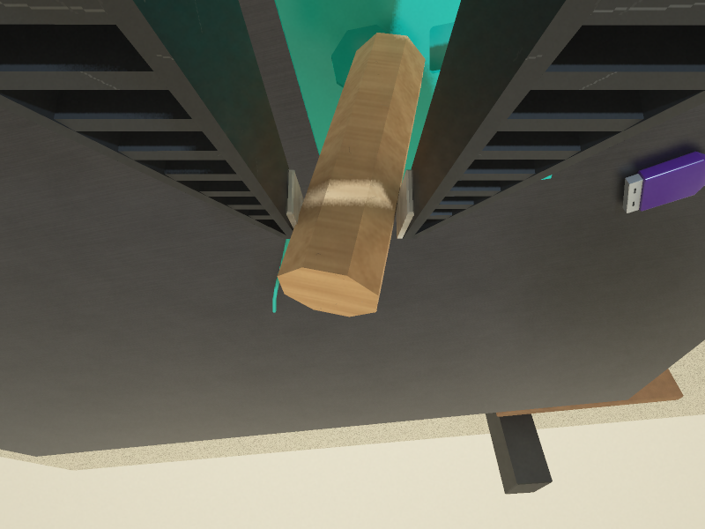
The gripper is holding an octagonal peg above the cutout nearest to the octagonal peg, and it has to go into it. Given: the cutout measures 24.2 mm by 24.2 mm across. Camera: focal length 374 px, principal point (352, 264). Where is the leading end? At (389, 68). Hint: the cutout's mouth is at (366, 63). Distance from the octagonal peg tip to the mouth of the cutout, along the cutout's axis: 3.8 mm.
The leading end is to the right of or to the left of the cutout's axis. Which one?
Right
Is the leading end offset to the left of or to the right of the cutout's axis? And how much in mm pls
7.6 mm right
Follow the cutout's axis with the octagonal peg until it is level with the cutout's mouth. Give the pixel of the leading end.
(388, 63)
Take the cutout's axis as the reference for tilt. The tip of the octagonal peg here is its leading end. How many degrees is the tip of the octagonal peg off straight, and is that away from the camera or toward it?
5°, toward the camera
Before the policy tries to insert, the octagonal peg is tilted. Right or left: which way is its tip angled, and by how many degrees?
Right, 16 degrees
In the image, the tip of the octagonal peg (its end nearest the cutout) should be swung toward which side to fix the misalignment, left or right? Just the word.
left
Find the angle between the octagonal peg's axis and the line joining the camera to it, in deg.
34
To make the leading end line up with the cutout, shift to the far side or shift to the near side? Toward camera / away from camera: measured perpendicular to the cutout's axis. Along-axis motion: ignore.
Near side
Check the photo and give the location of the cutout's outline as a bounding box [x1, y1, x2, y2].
[331, 25, 400, 97]
